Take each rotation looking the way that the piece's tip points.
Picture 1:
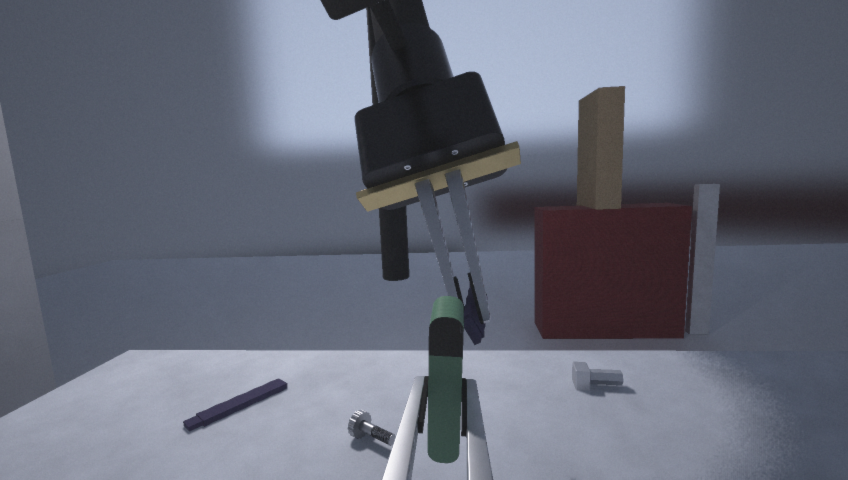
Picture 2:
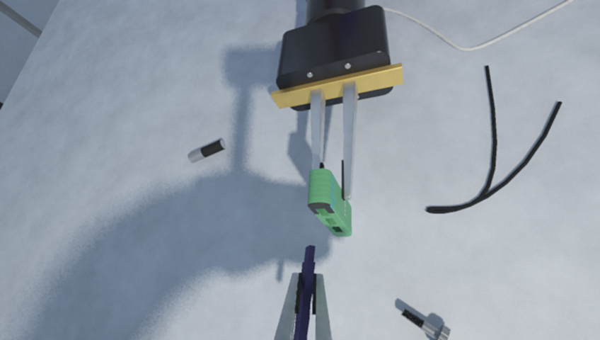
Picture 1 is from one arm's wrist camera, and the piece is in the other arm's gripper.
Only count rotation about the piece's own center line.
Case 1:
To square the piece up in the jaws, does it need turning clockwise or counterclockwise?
Counterclockwise
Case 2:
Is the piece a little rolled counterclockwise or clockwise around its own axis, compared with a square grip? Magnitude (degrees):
Clockwise, 14 degrees
